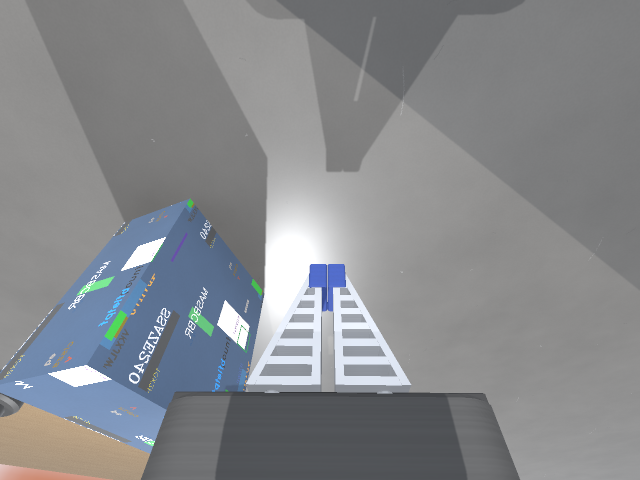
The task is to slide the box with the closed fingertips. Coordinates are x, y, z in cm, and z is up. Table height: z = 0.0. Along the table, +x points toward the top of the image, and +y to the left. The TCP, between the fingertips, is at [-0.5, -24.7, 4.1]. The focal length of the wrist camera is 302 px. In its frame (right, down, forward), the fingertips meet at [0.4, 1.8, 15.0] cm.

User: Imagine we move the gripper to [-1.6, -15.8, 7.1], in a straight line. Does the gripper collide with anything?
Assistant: Yes.

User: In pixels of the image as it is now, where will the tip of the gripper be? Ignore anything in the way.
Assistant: [126, 342]

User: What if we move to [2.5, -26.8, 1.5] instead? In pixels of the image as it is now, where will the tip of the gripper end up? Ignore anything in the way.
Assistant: [370, 196]

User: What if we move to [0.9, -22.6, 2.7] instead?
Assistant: [286, 236]
